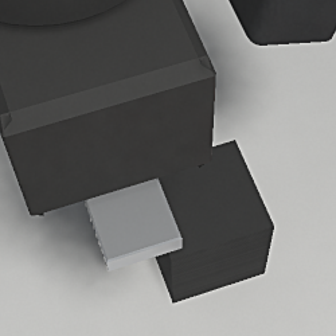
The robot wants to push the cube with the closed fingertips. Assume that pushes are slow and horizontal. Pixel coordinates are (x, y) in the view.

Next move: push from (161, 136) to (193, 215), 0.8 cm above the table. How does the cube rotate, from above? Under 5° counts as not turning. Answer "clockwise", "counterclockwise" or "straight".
straight
